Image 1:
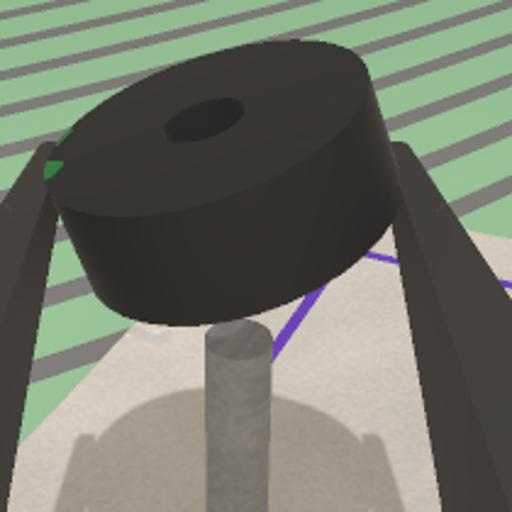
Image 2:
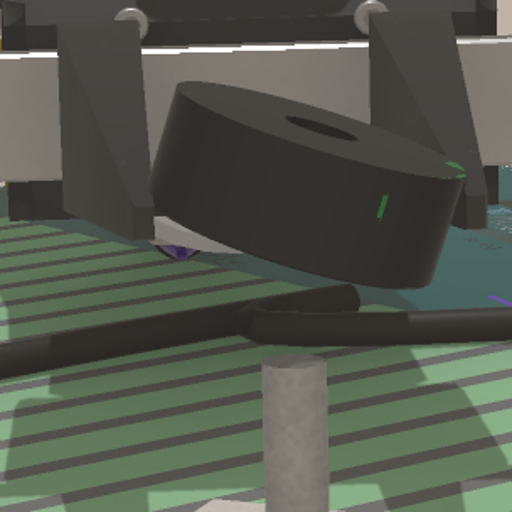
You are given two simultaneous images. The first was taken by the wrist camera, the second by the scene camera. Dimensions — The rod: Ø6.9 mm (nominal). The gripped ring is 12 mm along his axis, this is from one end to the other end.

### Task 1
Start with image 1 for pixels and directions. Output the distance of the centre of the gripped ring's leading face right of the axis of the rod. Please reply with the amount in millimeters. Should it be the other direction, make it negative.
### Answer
0
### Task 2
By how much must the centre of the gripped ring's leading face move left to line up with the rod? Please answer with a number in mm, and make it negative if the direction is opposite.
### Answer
0
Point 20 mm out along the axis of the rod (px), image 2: (289, 174)
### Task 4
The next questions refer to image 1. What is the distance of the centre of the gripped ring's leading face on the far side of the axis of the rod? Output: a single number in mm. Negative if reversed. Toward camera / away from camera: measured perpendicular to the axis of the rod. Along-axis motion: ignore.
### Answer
1
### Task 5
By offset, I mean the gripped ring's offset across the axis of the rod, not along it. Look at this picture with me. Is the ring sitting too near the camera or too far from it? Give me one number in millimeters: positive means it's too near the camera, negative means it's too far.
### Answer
-1 mm
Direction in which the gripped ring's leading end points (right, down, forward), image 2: [-0.28, 0.94, 0.17]
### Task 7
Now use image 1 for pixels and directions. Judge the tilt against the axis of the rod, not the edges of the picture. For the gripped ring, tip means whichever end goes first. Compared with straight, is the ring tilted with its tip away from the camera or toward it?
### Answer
It's tilted with its tip toward the camera.
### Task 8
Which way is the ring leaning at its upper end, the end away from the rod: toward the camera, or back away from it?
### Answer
Back away from it
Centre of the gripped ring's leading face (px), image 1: (243, 225)
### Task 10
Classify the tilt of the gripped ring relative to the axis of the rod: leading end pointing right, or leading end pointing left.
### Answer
Right
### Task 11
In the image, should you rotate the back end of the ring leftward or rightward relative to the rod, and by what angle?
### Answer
Rightward, 18°
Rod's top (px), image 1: (238, 338)
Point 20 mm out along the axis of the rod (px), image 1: (239, 173)
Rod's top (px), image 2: (294, 361)
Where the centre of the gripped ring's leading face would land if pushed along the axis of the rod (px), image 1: (242, 333)
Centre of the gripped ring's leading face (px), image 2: (287, 237)
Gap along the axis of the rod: 14 mm
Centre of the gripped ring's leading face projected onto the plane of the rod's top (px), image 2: (290, 363)
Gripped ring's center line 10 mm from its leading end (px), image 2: (315, 147)
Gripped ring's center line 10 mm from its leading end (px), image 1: (211, 138)
